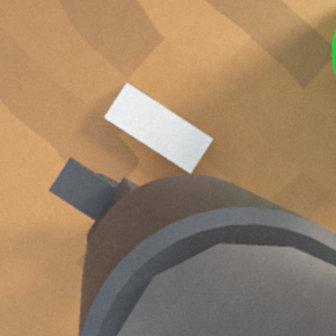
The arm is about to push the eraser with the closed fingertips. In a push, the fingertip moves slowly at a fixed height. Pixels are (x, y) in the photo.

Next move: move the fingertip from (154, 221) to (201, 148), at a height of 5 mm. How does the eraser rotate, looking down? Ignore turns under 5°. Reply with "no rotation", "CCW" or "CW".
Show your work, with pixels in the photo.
In the photo, it goes mostly up.
The center of mass is at (157, 128).
The push's line passes right of the center of mass.
Pushing up, right of the center of mass, turns it counterclockwise.
Answer: CCW
